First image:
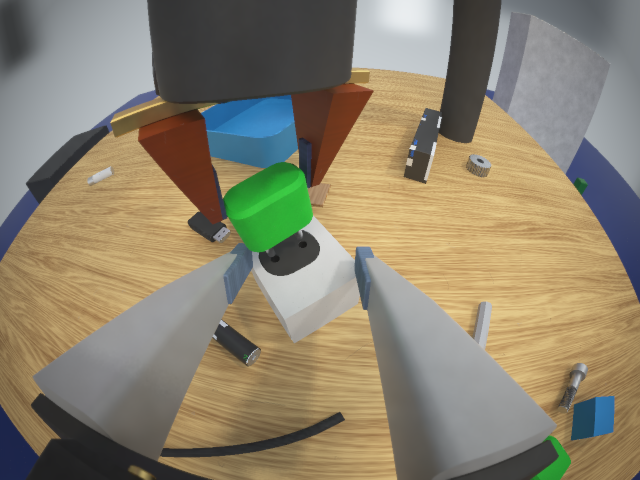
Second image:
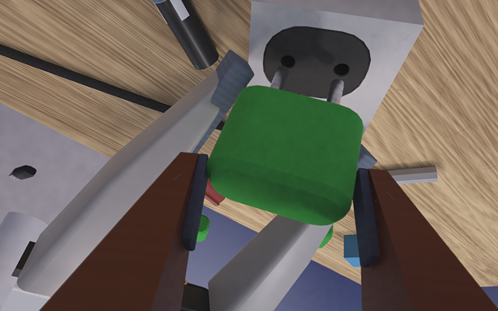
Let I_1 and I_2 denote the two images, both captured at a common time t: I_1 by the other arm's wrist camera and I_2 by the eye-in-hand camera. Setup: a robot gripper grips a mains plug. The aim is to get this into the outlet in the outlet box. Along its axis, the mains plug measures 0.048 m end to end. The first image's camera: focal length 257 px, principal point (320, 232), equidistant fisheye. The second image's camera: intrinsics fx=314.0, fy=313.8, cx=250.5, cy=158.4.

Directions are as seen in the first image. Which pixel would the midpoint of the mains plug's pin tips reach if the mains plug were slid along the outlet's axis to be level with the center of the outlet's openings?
(287, 251)

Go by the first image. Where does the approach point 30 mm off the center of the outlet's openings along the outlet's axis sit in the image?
(282, 215)

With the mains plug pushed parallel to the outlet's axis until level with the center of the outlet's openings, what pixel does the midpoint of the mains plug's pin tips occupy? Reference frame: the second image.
(311, 65)

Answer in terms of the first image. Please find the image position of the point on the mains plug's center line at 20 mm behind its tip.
(277, 224)

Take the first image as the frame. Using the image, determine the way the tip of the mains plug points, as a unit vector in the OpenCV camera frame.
[0.12, 0.58, 0.80]

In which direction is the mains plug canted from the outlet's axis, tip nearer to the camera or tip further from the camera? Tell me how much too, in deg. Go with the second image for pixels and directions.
0.5° nearer

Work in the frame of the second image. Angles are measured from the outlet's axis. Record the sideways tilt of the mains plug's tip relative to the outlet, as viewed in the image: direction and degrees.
Right, 7.9°

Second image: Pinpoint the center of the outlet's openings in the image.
(314, 66)

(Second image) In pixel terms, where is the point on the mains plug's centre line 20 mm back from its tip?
(297, 119)

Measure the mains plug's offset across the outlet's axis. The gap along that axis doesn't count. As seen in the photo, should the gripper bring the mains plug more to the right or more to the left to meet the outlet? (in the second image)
It should bring it more to the right.

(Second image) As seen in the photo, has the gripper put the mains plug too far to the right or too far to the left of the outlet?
It has put it too far to the left.

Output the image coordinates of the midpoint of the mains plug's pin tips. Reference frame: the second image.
(310, 76)

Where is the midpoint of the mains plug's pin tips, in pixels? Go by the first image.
(285, 245)

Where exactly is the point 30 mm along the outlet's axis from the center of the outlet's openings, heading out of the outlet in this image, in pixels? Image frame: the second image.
(308, 131)

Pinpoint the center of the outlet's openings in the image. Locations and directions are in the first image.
(289, 251)
